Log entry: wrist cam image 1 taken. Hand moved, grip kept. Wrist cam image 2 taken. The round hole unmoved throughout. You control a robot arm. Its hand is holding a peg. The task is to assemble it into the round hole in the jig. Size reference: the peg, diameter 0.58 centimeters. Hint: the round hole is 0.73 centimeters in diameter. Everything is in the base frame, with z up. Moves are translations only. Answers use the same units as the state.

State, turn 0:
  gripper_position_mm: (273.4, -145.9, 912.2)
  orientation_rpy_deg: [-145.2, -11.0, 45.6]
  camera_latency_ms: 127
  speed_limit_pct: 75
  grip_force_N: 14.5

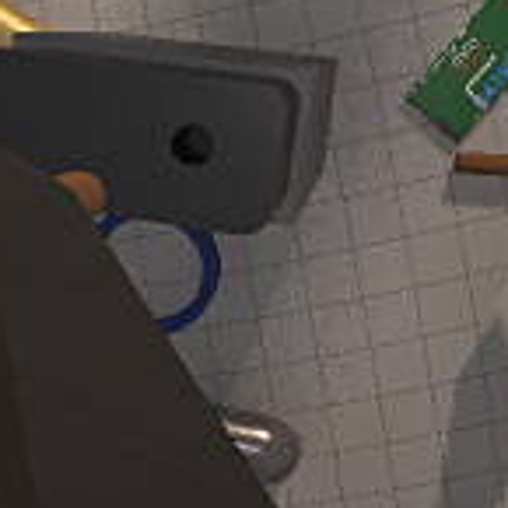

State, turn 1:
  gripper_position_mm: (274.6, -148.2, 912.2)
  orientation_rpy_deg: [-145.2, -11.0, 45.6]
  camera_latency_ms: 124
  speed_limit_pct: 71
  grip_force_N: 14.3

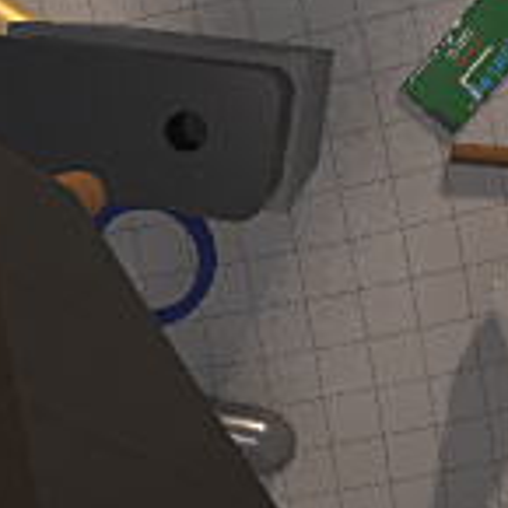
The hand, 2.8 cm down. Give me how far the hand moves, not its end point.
(0.0, 0.0, -28.0)

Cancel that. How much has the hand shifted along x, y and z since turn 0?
(1.2, -2.3, 0.0)
